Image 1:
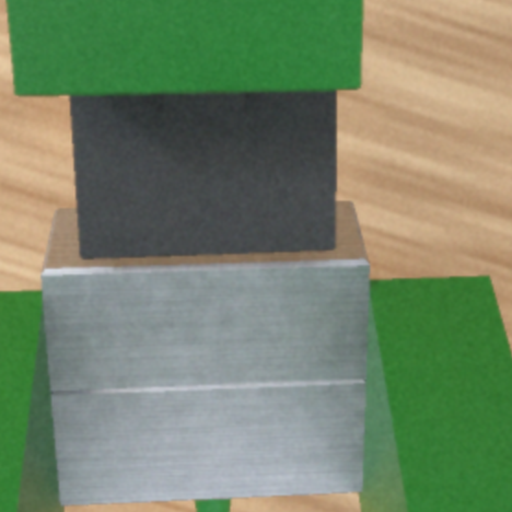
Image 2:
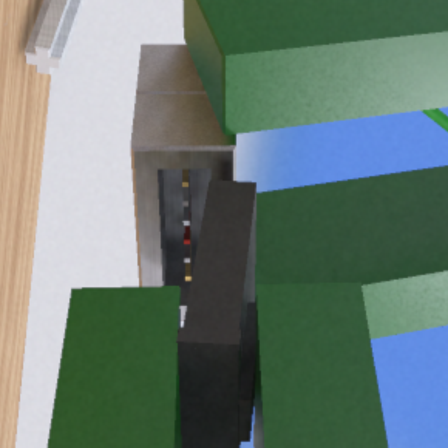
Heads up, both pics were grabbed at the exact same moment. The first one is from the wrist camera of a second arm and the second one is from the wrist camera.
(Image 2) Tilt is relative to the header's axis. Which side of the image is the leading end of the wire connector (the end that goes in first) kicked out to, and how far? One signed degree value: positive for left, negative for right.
-6°
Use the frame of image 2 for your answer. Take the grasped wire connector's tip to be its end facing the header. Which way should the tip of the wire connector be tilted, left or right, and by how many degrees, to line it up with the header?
Left, 6 degrees
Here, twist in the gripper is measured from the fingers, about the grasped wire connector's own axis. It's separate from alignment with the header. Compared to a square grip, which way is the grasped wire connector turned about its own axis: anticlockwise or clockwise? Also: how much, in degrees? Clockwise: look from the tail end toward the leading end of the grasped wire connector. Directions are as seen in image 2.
0°
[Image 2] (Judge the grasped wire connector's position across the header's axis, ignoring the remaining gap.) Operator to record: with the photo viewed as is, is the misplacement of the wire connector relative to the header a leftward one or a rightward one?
Rightward
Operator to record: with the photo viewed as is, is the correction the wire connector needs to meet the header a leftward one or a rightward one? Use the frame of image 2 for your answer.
Leftward
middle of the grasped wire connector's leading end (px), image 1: [208, 244]
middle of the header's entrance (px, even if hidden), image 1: [206, 232]
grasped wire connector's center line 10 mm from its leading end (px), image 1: [205, 130]
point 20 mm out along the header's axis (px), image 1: [200, 16]
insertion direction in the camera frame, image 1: [-0.01, 0.91, 0.42]
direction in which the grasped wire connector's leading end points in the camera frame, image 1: [0.00, 0.95, 0.32]
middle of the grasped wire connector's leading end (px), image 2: [233, 248]
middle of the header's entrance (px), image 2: [186, 240]
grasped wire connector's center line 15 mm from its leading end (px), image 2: [221, 335]
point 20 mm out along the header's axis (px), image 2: [183, 358]
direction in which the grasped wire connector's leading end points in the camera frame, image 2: [0.02, -0.58, 0.82]
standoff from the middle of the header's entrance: 2 mm
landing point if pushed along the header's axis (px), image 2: [232, 238]
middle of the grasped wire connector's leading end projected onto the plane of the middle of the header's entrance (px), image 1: [209, 263]
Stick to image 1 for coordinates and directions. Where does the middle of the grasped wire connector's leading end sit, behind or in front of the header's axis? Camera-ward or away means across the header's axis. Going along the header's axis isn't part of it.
in front
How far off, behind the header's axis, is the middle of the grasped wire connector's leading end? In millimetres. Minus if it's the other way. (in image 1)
-6
